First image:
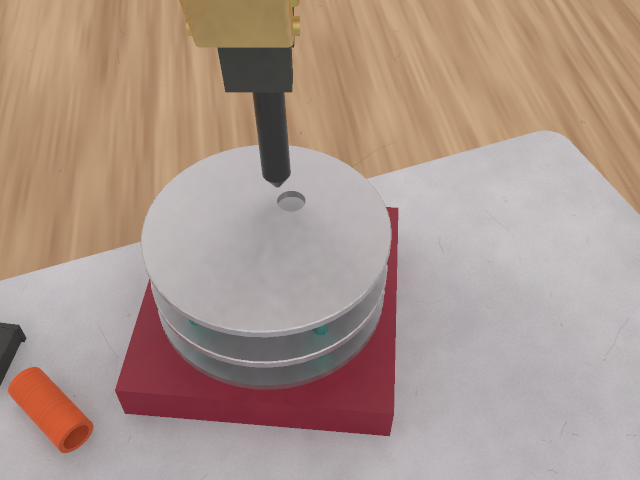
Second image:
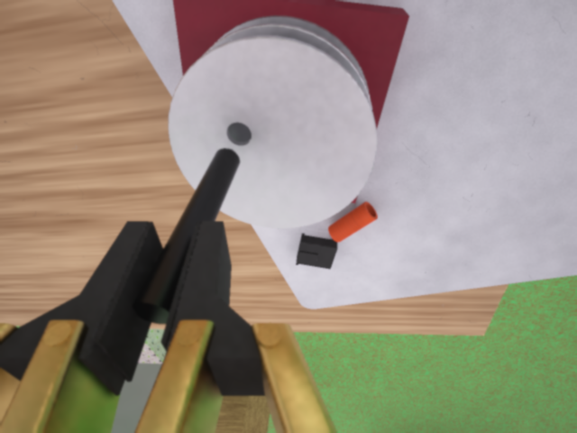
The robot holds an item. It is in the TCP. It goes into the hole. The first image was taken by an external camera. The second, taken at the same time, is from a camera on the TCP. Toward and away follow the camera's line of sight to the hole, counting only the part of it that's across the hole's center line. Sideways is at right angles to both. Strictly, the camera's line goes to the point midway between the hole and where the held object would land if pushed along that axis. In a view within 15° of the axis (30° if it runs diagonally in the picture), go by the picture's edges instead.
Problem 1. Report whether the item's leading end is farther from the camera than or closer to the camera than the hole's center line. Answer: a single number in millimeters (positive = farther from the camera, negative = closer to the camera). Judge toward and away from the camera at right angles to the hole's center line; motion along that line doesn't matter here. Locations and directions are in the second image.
5.2
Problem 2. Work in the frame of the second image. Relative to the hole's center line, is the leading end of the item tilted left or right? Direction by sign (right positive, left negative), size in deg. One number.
1
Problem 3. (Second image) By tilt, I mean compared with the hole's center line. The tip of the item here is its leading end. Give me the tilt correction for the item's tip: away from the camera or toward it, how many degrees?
Away from the camera, 3°
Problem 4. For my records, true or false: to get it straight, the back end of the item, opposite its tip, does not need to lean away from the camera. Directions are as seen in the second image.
True
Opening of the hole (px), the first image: (291, 201)
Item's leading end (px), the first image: (277, 185)
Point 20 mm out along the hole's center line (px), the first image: (289, 158)
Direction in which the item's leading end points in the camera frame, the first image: [0.03, 0.67, 0.74]
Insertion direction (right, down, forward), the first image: [-0.01, 0.65, 0.76]
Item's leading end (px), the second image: (231, 151)
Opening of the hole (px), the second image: (239, 134)
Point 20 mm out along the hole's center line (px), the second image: (226, 161)
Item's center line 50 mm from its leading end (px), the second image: (185, 245)
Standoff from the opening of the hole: 5.2 mm
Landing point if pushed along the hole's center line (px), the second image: (234, 144)
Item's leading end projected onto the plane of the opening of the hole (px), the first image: (278, 196)
